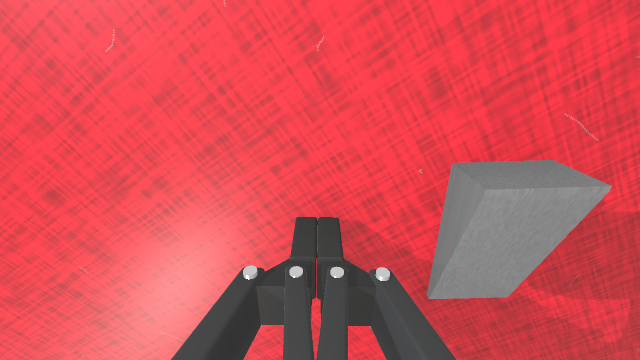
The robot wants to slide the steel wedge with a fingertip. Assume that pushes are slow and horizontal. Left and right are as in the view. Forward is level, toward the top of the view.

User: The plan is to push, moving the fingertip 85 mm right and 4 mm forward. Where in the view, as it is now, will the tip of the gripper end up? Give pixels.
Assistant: (500, 228)

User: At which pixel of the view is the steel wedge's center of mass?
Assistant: (497, 229)

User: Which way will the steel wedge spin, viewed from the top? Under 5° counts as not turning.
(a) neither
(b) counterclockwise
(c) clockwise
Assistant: a
